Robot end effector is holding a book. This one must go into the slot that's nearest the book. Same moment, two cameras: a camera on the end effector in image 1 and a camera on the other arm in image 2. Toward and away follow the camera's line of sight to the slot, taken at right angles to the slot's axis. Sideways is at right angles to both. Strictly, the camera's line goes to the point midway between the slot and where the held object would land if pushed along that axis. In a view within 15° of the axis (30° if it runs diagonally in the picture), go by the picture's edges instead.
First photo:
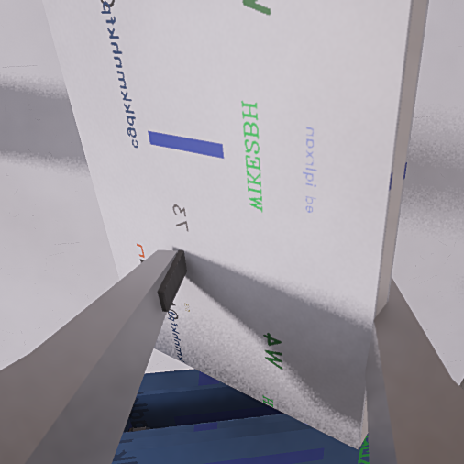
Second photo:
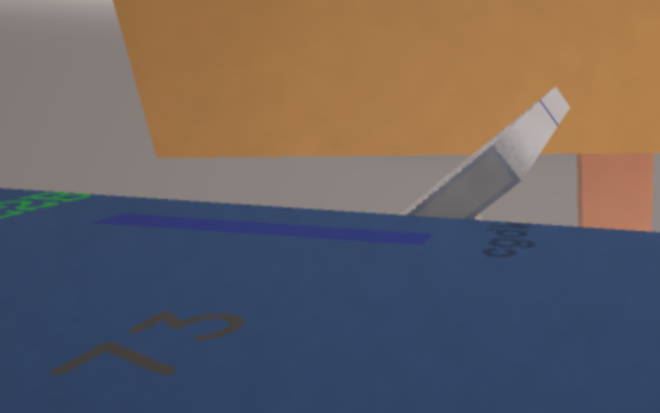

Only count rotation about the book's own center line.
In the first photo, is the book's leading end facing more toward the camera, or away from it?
away
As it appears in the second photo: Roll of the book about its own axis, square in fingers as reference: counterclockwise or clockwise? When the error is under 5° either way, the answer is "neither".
counterclockwise
